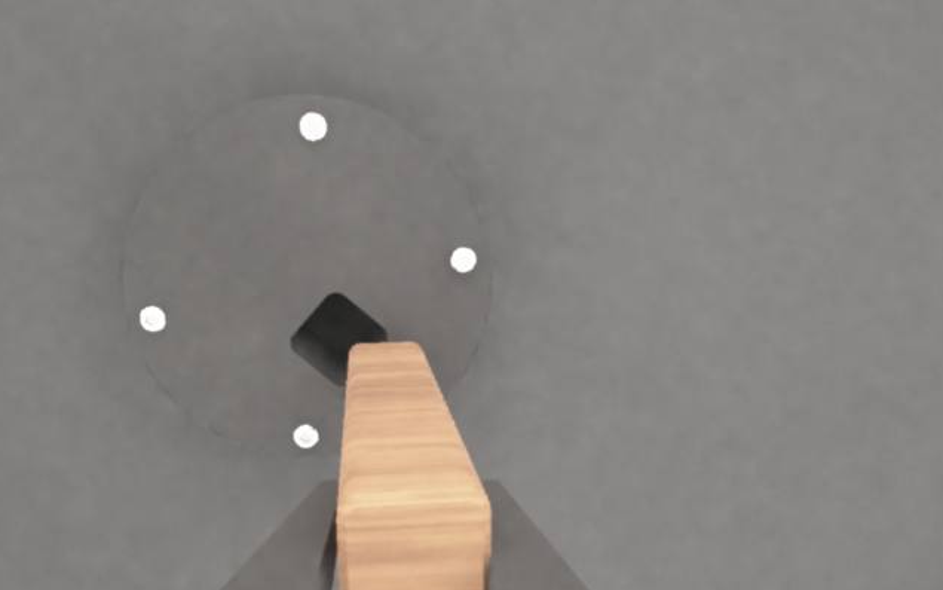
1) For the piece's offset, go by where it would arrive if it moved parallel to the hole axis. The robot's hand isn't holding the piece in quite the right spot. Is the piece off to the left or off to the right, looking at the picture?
It's off to the right.

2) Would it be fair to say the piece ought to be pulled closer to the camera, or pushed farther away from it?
pulled

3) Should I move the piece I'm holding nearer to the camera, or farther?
I should move it nearer.

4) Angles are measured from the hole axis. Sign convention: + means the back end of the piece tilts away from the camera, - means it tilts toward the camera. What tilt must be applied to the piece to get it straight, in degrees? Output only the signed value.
+4.7
